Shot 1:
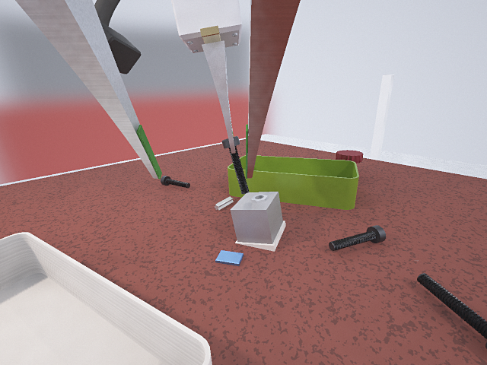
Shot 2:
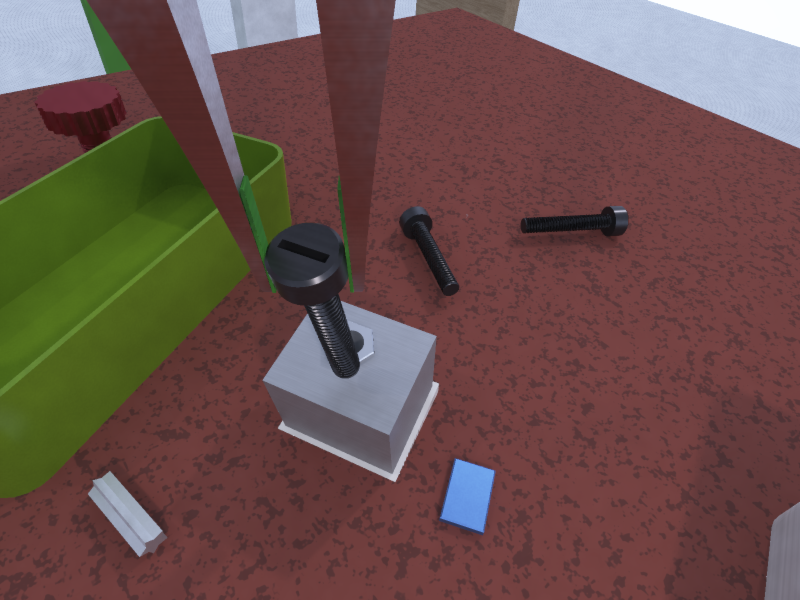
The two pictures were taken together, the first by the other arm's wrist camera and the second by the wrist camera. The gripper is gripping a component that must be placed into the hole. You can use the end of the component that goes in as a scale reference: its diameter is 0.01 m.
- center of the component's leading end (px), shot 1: [245, 192]
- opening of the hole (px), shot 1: [259, 197]
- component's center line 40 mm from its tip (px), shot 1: [236, 160]
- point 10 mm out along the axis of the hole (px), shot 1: [257, 189]
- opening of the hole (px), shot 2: [349, 342]
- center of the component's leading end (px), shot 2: [346, 366]
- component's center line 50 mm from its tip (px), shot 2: [316, 287]
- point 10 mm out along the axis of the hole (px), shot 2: [346, 328]
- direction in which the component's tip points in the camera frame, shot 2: [0.06, 0.52, 0.85]
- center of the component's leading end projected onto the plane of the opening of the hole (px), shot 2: [348, 378]
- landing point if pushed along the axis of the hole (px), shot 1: [246, 199]
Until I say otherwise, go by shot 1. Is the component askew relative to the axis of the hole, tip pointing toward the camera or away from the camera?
toward
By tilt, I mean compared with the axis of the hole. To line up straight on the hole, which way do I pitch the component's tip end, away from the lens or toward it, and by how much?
Away from the lens, 3°
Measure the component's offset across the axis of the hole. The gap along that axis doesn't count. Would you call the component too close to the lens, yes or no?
Yes
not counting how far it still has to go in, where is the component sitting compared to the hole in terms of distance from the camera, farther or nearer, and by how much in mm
nearer, 1 mm
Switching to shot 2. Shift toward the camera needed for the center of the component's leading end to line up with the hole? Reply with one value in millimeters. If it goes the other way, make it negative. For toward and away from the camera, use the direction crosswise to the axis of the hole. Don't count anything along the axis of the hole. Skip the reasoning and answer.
-15
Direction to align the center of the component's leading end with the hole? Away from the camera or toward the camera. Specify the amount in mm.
away, 15 mm
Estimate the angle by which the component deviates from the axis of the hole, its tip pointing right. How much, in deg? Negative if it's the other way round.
+4
